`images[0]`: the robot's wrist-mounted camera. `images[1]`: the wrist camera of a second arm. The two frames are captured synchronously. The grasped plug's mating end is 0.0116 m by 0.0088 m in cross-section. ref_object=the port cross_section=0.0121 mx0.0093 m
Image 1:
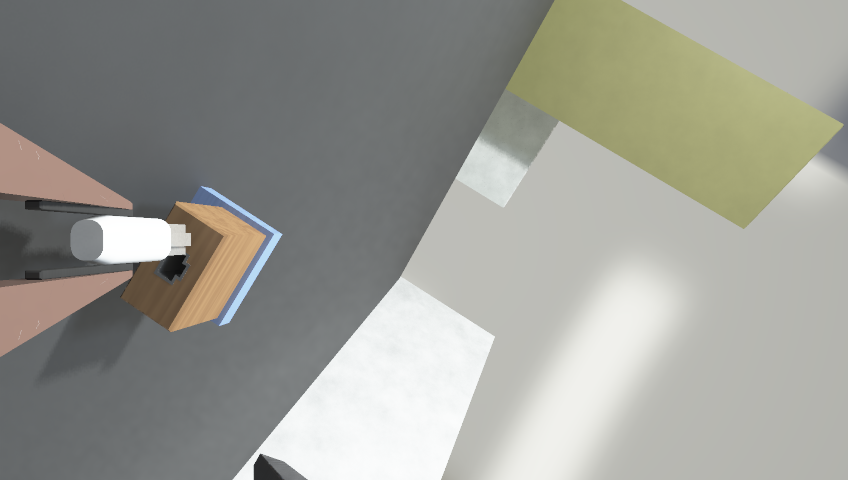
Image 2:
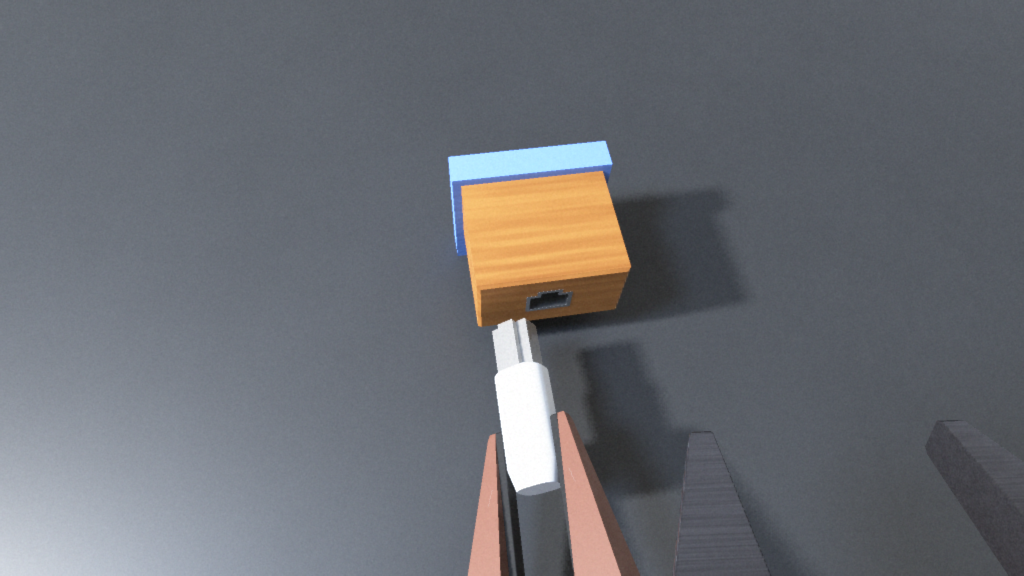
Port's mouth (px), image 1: [171, 264]
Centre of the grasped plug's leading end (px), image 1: [177, 239]
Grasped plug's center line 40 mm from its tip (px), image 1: [107, 240]
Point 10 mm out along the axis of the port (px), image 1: [156, 265]
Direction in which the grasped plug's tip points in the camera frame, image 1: [0.06, 0.00, 1.00]
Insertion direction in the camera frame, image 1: [0.10, 0.00, 0.99]
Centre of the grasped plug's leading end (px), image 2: [513, 327]
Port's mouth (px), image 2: [548, 301]
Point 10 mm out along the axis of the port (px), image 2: [554, 330]
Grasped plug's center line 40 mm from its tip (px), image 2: [534, 456]
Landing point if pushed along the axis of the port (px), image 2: [509, 305]
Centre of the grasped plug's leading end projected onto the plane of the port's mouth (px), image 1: [188, 239]
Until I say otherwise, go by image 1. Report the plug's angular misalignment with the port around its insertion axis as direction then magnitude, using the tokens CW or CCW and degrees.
CCW 32.0
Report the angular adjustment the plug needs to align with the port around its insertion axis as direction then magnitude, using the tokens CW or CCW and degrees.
CW 32.0
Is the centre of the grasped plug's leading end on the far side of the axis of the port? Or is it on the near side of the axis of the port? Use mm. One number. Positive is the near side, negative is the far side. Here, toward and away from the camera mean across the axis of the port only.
8
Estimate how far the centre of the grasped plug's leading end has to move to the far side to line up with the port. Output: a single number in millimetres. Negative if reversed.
8
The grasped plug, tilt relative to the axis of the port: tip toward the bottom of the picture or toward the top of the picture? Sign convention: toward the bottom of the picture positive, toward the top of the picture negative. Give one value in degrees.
-0.2
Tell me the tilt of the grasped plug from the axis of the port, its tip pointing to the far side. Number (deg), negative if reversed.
2.5
